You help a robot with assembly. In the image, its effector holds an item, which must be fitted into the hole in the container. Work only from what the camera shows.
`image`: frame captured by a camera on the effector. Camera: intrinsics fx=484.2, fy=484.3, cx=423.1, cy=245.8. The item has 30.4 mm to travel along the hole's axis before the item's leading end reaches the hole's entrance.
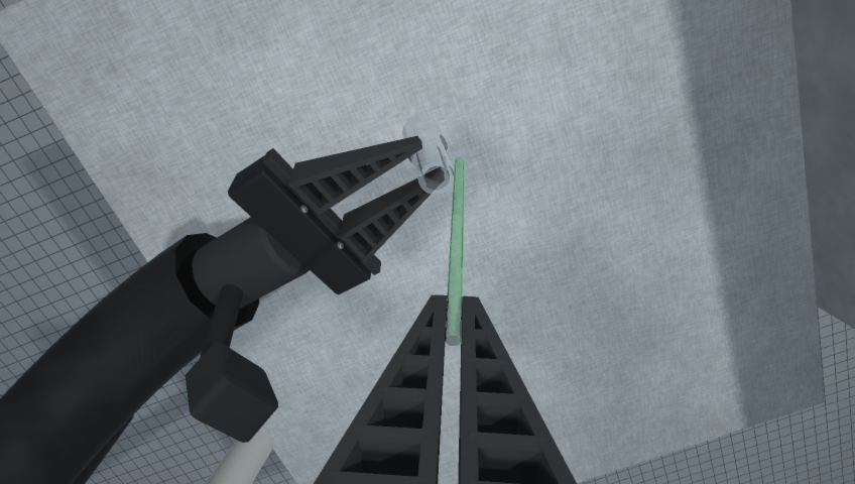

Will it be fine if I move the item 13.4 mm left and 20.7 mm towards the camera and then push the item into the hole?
No. That move goes the wrong way. Swing the item's rear end 11° right and 4° away from the camera, pivoting on its leading end. Shift the item 13.4 mm left and 20.7 mm away from the camera. Then guide it straight in.

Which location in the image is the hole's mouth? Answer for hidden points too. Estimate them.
[436, 178]

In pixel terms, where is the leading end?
[459, 161]

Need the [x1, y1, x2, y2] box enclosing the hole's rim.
[423, 166, 449, 190]

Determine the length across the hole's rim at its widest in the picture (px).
27

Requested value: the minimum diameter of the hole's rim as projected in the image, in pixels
23

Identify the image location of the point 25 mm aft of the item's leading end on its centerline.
[458, 188]

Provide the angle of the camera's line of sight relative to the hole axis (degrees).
29

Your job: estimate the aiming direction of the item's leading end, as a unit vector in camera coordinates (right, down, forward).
[0.08, -0.59, 0.81]

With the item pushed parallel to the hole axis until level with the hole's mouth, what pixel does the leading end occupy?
[448, 135]

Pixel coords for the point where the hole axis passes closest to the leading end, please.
[446, 207]
